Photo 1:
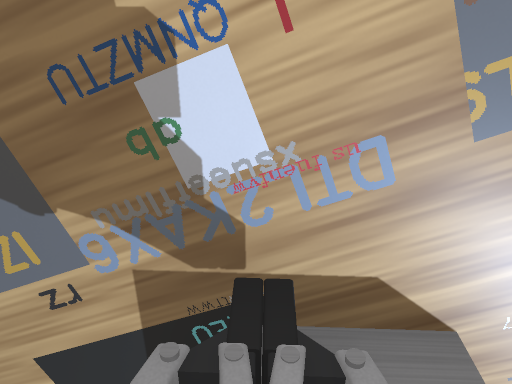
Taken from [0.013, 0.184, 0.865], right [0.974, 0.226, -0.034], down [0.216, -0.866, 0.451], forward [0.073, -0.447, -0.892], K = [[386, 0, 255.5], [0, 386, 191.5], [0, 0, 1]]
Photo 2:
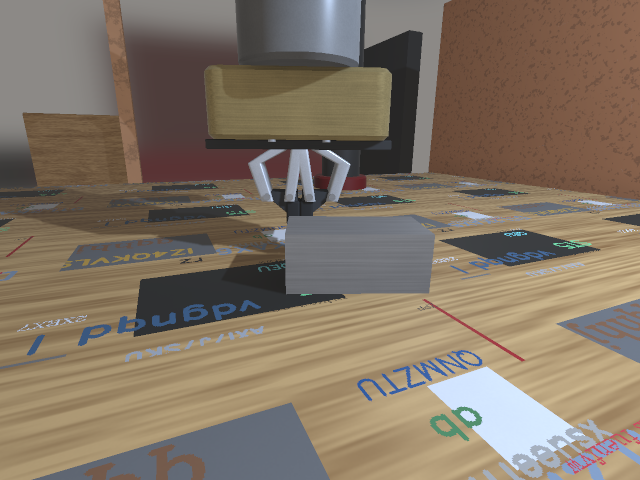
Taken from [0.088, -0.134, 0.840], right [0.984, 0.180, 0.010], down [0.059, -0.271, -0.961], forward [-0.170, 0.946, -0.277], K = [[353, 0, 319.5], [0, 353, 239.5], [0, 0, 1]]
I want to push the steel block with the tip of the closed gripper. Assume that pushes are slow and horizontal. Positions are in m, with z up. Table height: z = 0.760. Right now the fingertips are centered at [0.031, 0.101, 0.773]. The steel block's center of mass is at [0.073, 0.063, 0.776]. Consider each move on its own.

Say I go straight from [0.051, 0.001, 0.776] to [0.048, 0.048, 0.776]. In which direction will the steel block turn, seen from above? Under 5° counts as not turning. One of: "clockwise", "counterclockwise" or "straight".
clockwise

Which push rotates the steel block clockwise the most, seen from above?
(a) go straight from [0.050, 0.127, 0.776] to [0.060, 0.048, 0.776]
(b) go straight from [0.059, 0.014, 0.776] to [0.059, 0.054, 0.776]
(b)

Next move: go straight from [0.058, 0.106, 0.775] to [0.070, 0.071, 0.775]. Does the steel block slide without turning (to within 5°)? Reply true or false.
true

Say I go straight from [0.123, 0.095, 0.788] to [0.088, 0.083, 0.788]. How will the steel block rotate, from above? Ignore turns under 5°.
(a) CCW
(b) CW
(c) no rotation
a

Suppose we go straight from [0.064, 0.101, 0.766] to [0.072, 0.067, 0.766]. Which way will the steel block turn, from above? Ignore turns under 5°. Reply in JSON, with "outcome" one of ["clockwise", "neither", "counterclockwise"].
{"outcome": "neither"}

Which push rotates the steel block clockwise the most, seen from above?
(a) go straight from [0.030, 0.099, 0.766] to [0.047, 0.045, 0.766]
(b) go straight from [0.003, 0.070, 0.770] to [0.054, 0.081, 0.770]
(b)

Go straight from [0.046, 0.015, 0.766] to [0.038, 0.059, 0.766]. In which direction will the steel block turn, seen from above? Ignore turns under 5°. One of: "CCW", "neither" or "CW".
CW

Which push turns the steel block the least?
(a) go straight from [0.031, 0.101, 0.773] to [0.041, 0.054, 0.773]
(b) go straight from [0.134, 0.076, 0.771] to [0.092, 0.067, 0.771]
(b)

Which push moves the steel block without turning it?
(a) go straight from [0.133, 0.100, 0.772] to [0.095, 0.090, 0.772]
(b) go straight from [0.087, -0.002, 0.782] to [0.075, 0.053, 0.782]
(b)
